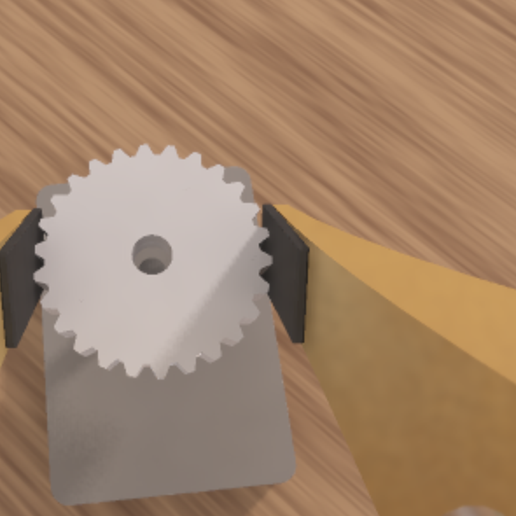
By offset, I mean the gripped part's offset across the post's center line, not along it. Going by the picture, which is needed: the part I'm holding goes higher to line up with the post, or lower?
higher

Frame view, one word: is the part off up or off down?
down

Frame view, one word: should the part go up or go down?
up
